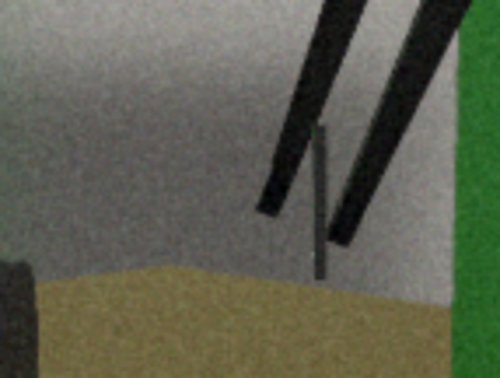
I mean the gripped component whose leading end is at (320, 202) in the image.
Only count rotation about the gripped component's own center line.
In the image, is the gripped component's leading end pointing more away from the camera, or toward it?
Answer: Toward

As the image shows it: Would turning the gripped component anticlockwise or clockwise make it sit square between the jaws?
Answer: Clockwise

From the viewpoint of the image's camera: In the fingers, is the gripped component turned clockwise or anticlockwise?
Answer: Anticlockwise

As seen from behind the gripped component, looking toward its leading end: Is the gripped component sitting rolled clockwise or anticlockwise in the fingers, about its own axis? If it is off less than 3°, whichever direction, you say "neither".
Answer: Clockwise

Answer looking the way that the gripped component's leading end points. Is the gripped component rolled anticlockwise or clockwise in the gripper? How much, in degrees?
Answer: Clockwise, 23°
